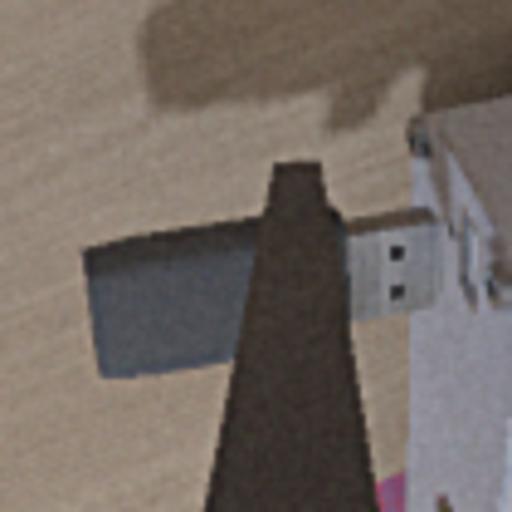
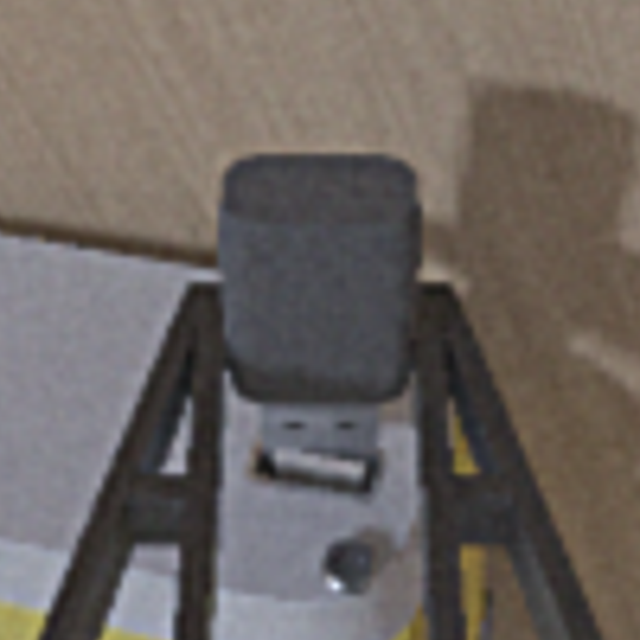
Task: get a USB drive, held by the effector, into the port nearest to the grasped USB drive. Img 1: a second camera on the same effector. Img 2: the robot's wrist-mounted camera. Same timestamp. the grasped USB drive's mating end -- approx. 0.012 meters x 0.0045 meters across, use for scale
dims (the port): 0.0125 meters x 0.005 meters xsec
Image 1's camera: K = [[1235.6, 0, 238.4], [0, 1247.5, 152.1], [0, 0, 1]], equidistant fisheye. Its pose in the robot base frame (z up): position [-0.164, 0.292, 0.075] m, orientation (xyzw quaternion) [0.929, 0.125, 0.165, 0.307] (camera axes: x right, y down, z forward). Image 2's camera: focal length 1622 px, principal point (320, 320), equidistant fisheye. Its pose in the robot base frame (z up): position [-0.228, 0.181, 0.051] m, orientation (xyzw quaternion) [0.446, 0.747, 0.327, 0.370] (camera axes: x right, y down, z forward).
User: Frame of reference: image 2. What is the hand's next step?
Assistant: Tilt the USB drive's tail end 5 degrees left and 3 degrees away from the camera, pivoting on its tip. Roll it 15 degrees clockwise, as seen from its tail end. Shift the USB drive 1.1 mm left and 1.7 mm toward the camera. Then guide it straight in.
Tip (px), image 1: (434, 256)
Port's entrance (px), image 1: (469, 261)
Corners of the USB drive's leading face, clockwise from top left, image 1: (428, 203), (442, 220), (440, 307), (427, 289)
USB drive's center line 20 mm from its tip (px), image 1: (276, 284)
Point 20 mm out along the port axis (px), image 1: (311, 301)
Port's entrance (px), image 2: (315, 465)
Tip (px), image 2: (320, 431)
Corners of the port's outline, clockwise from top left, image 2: (265, 434), (380, 456), (368, 498), (251, 475)
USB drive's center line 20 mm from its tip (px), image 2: (319, 330)
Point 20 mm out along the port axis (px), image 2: (295, 364)
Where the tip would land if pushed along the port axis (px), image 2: (323, 449)
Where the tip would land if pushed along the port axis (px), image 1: (463, 248)
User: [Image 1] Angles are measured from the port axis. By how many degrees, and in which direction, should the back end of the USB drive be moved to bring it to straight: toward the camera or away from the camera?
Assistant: 5°, away from the camera
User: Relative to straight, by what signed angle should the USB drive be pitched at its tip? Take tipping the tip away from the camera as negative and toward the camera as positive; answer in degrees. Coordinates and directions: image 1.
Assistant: +5°
